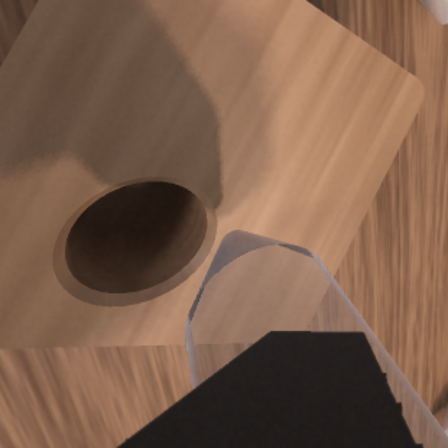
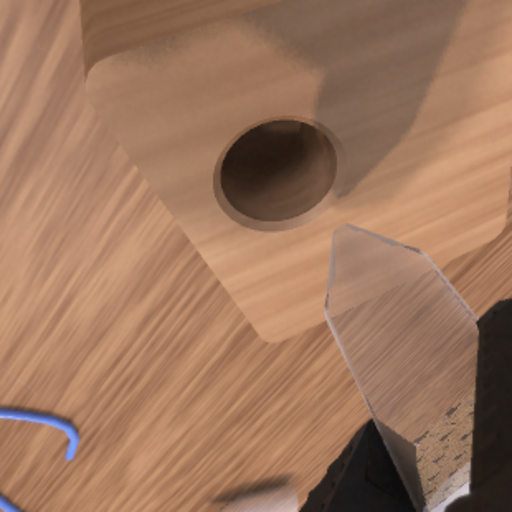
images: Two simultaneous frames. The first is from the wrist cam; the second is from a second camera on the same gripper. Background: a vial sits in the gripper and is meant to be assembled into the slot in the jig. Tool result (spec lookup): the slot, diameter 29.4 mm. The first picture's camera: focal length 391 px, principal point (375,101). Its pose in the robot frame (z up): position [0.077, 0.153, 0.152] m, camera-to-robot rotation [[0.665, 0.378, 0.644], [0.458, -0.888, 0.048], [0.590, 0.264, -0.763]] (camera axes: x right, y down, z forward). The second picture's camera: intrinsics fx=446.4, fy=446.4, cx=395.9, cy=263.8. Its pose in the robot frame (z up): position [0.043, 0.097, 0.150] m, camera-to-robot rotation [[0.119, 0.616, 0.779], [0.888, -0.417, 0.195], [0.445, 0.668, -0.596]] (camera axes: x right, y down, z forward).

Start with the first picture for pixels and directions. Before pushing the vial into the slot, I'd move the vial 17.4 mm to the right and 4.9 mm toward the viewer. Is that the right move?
No. That move goes the wrong way. Tilt the vial's tail end 4 deg to the right and 4 deg away from the viewer, pivoting on its tip. Move the vial 17.4 mm to the left and 4.9 mm toward the viewer. Then guide it straight in.

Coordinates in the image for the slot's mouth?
(143,242)

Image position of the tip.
(235,242)

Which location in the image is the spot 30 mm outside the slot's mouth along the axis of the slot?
(167,333)

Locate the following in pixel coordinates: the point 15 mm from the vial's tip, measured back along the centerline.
(250,279)

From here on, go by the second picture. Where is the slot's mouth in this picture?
(284,179)

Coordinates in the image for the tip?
(344,234)

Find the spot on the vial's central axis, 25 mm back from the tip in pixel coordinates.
(382,295)

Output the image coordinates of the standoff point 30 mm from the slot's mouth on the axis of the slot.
(327,259)

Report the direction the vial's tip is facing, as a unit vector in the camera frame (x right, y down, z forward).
[-0.43, -0.60, 0.67]

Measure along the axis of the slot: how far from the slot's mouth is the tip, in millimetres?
10.0 mm

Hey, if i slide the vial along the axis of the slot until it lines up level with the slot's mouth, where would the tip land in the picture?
(330,211)

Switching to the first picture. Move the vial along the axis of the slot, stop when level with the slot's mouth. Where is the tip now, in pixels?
(223,222)
